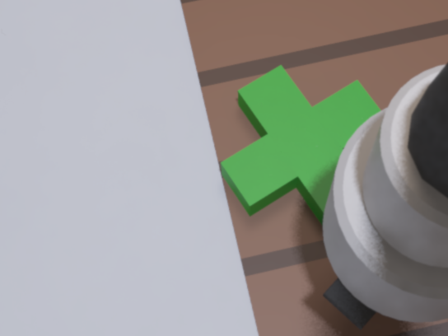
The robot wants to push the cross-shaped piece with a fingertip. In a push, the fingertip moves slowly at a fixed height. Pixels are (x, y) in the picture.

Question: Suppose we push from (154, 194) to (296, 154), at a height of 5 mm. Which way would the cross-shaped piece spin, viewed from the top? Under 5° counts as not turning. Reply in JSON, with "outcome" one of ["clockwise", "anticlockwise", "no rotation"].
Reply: {"outcome": "no rotation"}
